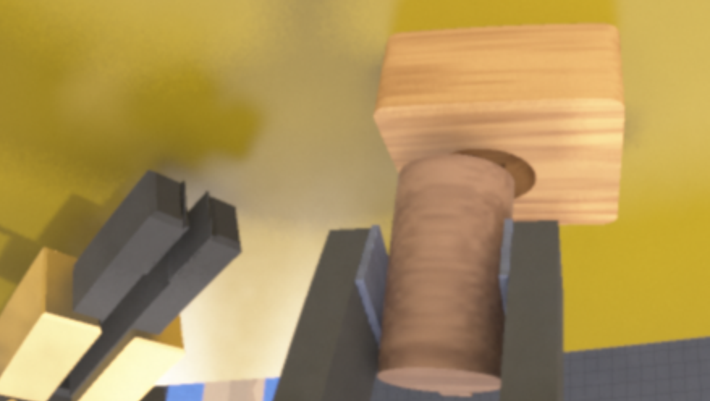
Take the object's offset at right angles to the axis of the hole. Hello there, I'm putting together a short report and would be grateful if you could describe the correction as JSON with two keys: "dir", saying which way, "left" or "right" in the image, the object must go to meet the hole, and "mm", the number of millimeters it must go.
{"dir": "right", "mm": 6}
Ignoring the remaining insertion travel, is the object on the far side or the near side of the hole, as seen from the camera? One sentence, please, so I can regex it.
It is on the near side.
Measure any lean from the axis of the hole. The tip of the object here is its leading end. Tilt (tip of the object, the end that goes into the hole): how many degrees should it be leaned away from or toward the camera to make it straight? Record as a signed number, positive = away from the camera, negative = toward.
4°
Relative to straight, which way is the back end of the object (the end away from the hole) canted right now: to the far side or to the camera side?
Far side
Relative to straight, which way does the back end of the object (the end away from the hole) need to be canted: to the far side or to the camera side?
Camera side
